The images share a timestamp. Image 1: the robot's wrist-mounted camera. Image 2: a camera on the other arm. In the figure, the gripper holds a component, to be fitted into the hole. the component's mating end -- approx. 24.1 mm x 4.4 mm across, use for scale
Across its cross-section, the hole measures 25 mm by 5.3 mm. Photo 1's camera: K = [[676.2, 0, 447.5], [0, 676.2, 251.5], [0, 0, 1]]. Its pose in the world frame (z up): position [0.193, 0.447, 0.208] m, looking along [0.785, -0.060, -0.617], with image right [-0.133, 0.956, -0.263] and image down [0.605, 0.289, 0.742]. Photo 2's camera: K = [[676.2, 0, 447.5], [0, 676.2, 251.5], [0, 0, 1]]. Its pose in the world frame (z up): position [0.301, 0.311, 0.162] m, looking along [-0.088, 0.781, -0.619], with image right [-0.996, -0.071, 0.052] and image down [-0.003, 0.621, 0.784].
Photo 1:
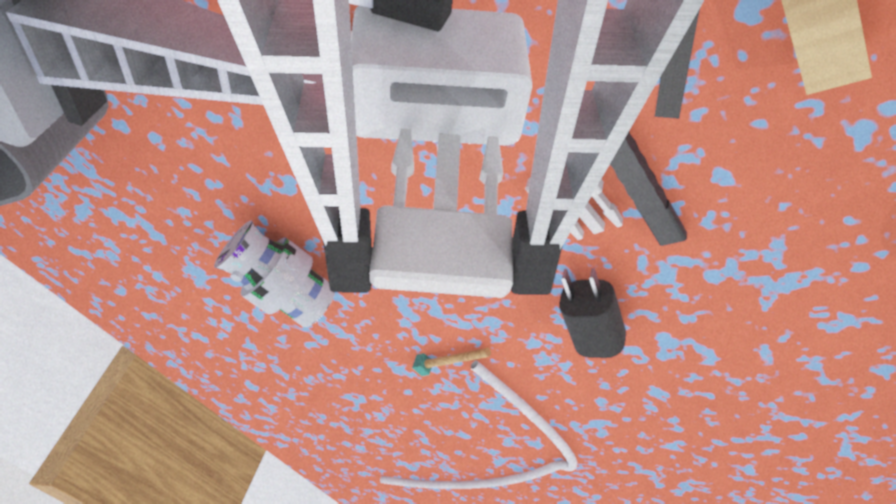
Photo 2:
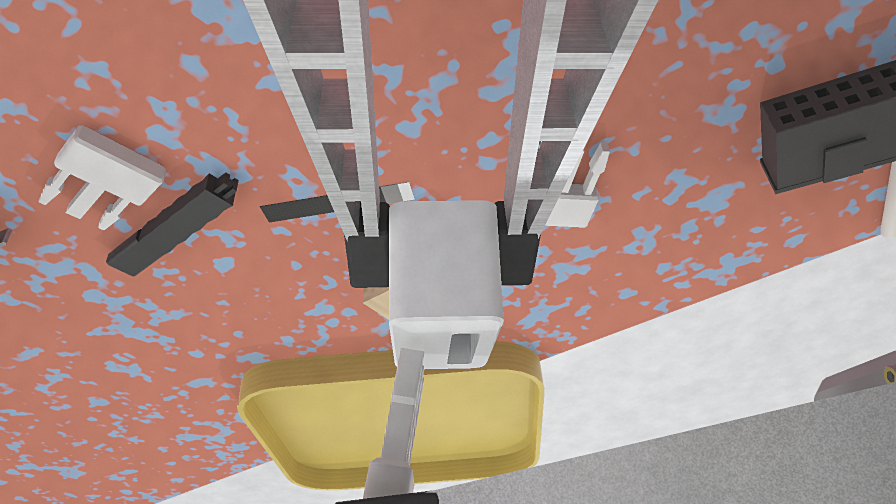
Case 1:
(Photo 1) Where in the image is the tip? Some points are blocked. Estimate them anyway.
[449, 138]
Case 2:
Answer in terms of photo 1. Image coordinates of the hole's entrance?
[448, 95]
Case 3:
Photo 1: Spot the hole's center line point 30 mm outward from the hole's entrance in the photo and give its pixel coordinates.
[451, 200]
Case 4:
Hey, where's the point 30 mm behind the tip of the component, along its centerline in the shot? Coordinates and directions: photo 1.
[442, 258]
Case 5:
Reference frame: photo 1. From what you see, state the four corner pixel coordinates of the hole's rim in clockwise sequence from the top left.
[390, 81], [508, 89], [504, 108], [389, 101]
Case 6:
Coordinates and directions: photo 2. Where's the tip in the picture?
[413, 365]
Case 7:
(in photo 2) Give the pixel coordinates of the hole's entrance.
[462, 350]
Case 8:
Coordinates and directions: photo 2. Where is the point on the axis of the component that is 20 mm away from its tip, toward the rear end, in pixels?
[395, 468]
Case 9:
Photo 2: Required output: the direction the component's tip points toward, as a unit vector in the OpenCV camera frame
[0.15, -0.89, 0.42]
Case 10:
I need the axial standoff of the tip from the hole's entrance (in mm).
2.6 mm
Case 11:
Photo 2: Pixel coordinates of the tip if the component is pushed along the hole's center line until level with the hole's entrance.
[413, 352]
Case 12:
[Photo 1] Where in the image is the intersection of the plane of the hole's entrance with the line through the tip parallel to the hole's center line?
[448, 130]
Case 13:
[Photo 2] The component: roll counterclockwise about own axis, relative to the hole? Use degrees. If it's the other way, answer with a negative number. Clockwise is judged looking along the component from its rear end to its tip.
1
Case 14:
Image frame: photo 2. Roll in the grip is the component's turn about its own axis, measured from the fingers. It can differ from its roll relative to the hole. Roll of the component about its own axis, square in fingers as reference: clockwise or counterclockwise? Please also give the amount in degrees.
clockwise, 2°
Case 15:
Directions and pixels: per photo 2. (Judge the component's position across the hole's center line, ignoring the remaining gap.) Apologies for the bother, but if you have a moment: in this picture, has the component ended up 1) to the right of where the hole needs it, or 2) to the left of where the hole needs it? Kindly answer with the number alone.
2
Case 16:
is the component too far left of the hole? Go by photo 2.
yes
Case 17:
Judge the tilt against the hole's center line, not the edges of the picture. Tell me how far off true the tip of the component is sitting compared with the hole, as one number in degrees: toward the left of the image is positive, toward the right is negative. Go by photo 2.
-10°
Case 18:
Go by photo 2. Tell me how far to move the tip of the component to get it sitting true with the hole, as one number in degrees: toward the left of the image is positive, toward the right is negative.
10°
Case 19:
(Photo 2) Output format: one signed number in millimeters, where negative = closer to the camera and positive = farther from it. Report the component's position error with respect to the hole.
0.6
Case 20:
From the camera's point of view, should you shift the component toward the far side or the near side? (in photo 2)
The near side
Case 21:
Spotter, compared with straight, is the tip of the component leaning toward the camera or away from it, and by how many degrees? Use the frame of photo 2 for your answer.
Away from the camera, 3°
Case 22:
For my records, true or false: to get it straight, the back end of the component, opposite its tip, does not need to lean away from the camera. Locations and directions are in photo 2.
False
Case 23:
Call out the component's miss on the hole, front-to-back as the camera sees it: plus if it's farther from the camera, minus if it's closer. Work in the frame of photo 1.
+9.9 mm
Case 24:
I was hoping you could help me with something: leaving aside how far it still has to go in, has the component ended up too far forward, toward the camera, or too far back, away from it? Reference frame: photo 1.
back
